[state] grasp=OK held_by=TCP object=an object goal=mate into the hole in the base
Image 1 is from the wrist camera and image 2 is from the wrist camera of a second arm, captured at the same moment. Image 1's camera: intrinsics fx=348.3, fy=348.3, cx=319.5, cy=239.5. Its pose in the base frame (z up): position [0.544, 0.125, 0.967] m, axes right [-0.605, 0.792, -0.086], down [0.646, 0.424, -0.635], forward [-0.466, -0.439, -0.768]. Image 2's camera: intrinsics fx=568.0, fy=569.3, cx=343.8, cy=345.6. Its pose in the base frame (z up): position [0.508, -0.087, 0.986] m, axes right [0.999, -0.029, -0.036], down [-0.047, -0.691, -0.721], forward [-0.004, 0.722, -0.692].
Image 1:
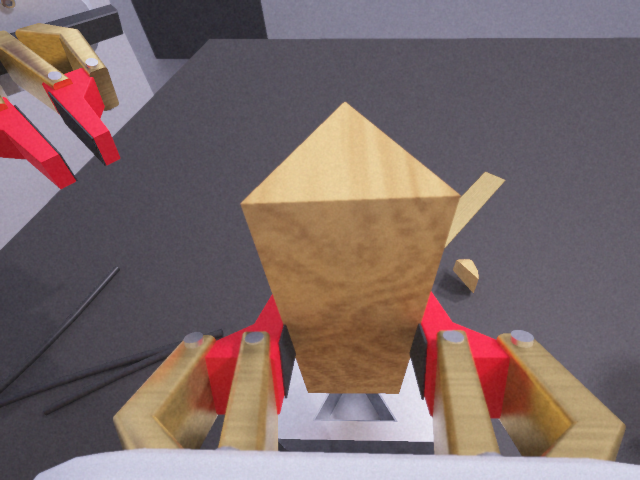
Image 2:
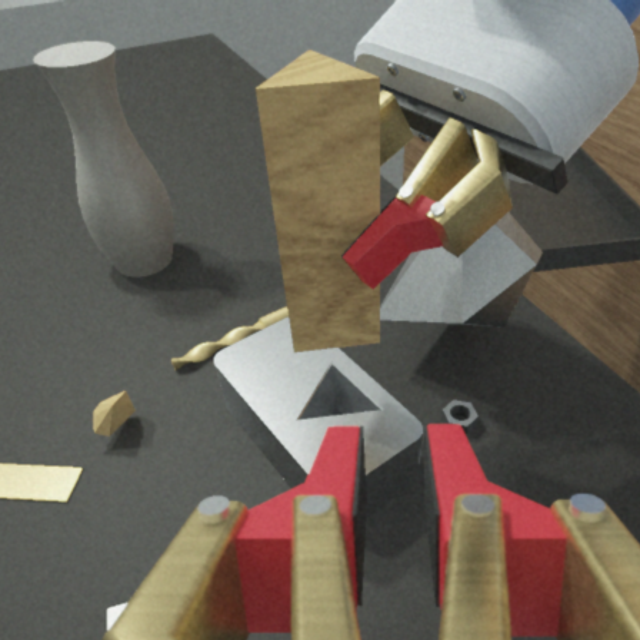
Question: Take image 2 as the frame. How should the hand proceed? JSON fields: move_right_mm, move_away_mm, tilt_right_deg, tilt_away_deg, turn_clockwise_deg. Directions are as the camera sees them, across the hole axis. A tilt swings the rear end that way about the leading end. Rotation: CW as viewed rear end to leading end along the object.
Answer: {"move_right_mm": -0.6, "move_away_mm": -0.1, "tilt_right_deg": 0, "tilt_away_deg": 0, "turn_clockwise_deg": 0}
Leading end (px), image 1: (352, 367)
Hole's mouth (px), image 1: (353, 395)
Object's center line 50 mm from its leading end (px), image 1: (350, 308)
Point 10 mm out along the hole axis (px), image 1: (353, 389)
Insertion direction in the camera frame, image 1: [0.09, 0.64, 0.77]
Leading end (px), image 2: (334, 331)
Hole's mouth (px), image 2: (337, 395)
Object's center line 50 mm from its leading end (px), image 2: (326, 231)
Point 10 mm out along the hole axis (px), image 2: (336, 381)
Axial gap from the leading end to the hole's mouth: 42 mm
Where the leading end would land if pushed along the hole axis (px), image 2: (338, 395)
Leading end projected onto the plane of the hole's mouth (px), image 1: (353, 396)
